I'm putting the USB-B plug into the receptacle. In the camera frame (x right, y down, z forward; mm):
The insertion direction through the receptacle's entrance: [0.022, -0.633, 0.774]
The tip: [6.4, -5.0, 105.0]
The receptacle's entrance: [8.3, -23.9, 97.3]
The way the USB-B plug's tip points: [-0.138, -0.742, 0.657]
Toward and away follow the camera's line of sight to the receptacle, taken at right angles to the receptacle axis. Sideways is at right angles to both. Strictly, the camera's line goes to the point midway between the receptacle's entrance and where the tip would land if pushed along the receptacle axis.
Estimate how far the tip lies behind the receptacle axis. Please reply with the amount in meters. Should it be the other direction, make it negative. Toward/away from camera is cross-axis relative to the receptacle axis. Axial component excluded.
0.0192

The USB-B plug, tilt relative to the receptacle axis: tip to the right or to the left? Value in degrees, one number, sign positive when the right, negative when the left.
-8

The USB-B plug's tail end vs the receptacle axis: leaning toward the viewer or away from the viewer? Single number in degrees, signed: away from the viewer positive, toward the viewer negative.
10

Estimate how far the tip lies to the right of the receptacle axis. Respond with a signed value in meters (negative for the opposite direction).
-0.0037
